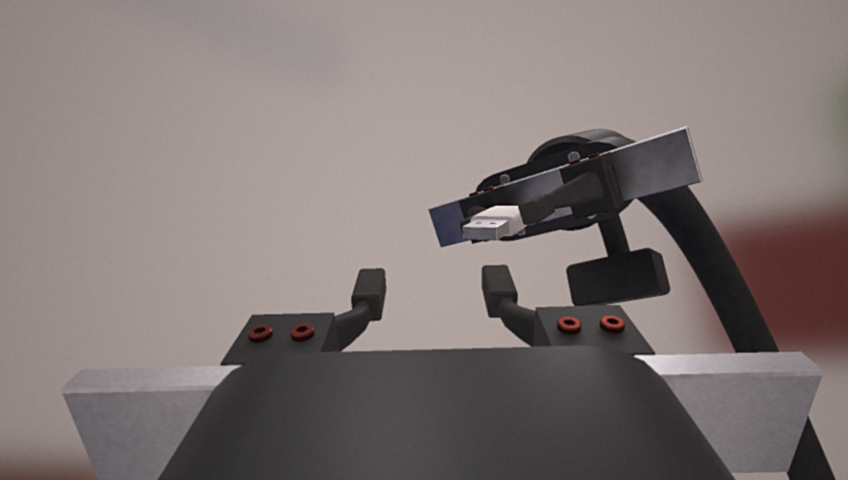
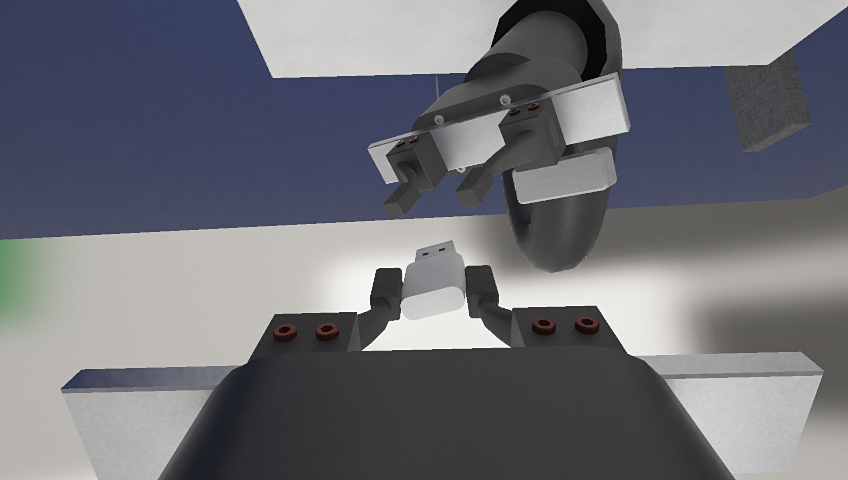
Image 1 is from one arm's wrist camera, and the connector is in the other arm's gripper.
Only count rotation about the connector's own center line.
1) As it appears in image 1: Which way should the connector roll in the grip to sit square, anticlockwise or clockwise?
Anticlockwise
